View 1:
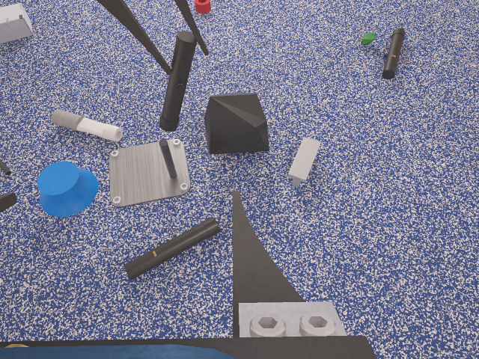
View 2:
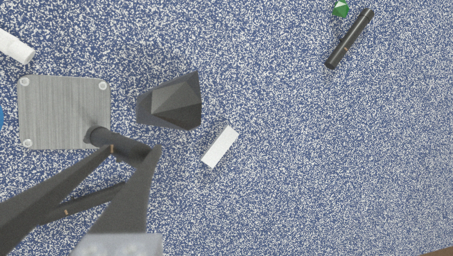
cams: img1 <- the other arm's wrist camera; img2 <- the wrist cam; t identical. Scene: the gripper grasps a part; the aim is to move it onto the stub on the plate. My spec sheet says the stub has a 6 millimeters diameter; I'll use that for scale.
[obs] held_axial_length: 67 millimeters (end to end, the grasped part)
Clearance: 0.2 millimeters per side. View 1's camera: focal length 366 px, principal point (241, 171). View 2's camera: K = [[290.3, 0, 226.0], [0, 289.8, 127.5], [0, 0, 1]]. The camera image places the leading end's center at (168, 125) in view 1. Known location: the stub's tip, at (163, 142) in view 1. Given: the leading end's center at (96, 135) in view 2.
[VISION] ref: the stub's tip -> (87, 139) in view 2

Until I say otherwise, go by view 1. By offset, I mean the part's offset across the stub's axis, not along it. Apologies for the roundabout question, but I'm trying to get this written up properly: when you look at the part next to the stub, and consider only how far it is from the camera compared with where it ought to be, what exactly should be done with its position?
Move it closer to the camera
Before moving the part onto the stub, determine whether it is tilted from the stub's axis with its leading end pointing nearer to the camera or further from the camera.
nearer
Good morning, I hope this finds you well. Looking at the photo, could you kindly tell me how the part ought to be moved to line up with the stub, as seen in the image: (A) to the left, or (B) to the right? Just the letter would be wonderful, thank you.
A
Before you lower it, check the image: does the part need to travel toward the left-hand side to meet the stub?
Yes
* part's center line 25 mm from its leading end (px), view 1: (174, 96)
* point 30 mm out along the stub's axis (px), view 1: (153, 112)
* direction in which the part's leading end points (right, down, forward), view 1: [-0.30, 0.64, 0.70]
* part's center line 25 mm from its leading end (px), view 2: (109, 141)
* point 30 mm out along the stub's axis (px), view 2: (81, 152)
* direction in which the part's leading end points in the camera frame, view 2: [-0.64, -0.12, 0.76]
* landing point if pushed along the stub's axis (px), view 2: (97, 131)
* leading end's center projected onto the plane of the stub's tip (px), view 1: (170, 135)
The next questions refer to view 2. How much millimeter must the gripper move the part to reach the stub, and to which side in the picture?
6.4 mm to the left
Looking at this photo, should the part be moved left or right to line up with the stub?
It should be moved left.
